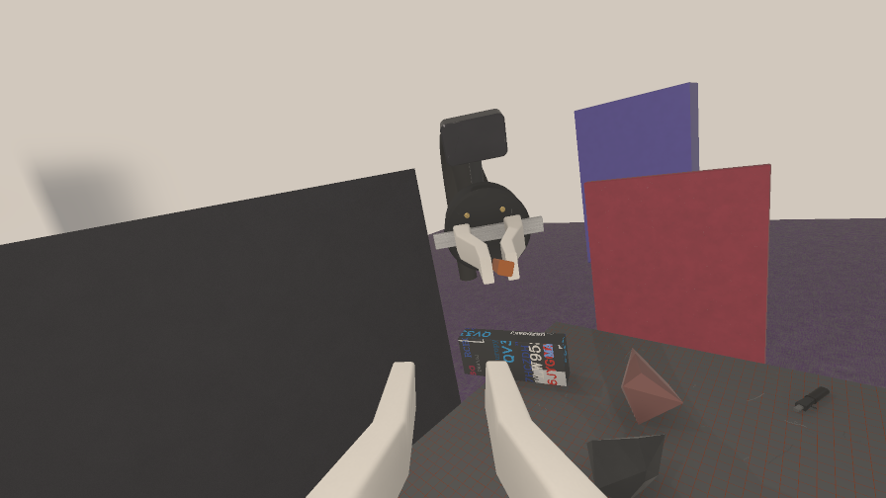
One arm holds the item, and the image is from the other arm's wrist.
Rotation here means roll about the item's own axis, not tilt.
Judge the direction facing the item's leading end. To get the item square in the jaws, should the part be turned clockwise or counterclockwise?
counterclockwise
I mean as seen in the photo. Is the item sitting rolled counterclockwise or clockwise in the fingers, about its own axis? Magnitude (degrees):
clockwise, 19°
